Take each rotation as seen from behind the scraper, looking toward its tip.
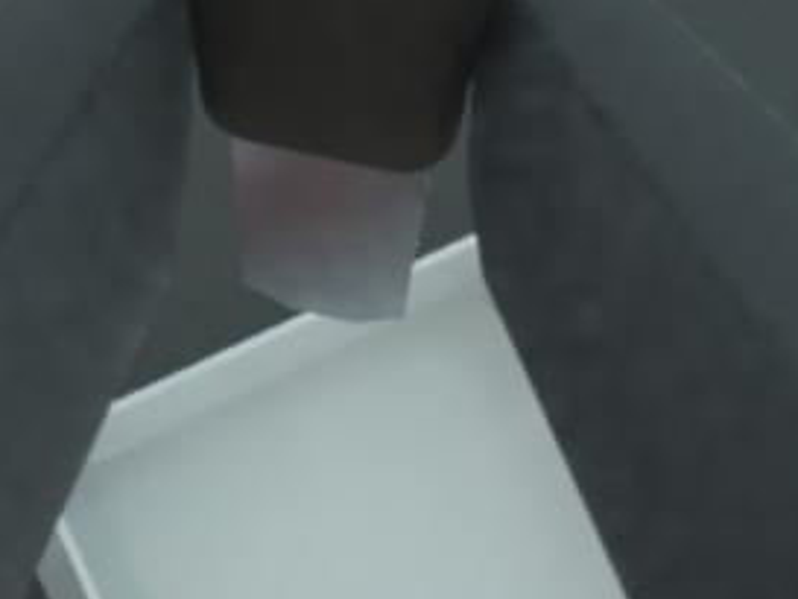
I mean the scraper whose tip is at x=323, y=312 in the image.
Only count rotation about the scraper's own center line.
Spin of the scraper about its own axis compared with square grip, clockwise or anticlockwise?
clockwise
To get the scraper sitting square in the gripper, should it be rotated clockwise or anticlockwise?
anticlockwise
